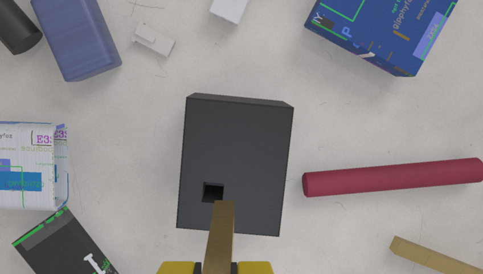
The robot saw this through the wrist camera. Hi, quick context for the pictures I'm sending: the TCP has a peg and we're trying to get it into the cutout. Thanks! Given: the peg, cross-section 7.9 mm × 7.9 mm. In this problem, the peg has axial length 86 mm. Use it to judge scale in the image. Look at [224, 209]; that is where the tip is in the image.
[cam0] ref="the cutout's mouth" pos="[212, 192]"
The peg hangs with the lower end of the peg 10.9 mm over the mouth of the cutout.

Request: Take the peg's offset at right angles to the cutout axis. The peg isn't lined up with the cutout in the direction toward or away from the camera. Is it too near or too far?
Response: Too far
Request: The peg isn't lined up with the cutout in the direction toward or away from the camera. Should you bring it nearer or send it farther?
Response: Nearer
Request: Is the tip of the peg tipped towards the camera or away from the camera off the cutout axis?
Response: towards
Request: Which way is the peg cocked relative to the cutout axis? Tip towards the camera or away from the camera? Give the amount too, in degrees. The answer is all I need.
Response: towards, 3°
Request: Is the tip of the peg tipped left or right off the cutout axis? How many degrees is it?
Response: right, 1°
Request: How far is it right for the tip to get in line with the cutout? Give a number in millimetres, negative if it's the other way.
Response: -6
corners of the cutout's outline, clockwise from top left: [203, 181], [224, 183], [222, 204], [201, 202]
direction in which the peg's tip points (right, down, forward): [0.00, -0.20, 0.98]
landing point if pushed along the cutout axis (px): [225, 201]
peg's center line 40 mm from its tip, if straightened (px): [222, 249]
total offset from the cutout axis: 6 mm
